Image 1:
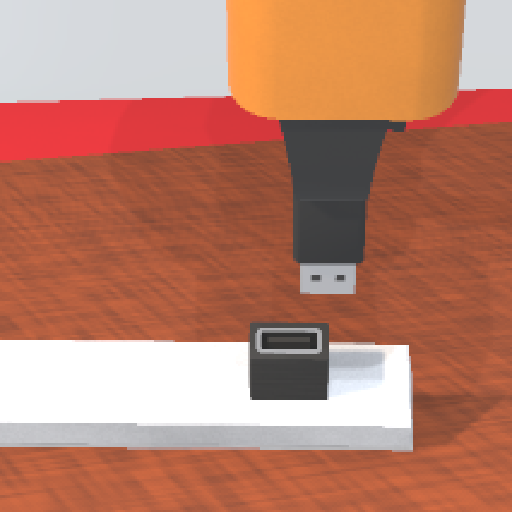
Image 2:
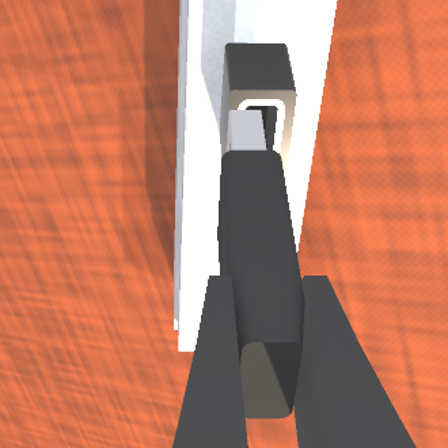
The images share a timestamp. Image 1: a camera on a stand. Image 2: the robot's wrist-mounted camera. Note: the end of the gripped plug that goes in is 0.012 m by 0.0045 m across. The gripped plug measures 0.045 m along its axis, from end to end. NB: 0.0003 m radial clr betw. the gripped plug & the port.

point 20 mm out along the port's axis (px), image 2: (268, 216)
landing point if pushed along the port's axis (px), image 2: (236, 93)
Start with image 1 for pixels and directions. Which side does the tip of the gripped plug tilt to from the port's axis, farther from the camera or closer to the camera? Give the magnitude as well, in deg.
0 degrees
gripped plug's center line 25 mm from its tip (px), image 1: (329, 212)
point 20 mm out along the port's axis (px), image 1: (289, 284)
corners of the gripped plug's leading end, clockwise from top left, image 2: (228, 108), (261, 108), (255, 180), (224, 180)
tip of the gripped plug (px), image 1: (327, 286)
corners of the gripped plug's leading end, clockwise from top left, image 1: (300, 278), (354, 278), (354, 294), (300, 294)
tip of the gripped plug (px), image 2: (242, 145)
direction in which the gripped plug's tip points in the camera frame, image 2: [0.00, -0.71, 0.70]
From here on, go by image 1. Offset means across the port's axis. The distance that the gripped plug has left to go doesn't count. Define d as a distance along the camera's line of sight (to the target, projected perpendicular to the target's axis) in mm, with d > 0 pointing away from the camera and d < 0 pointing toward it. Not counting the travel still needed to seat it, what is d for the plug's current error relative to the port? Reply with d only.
4.2
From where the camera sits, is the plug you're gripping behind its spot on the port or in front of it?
Behind
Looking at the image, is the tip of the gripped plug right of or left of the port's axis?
right
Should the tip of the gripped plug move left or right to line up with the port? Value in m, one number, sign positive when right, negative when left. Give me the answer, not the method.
-0.0084
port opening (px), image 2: (258, 140)
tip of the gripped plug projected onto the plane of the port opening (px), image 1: (326, 326)
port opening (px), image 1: (289, 340)
